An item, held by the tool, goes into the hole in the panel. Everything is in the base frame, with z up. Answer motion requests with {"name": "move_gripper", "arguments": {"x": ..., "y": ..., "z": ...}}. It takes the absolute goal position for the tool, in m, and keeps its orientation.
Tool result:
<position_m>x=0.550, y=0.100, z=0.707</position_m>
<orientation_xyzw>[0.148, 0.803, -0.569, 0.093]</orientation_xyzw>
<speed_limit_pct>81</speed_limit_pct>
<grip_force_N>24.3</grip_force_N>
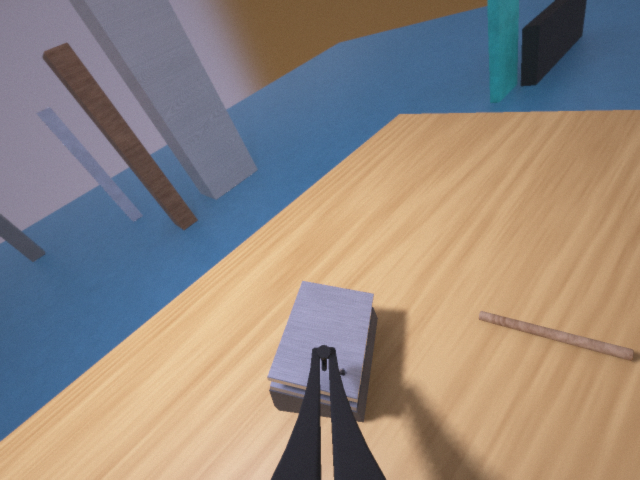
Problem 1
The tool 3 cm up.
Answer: {"name": "move_gripper", "arguments": {"x": 0.550, "y": 0.100, "z": 0.737}}
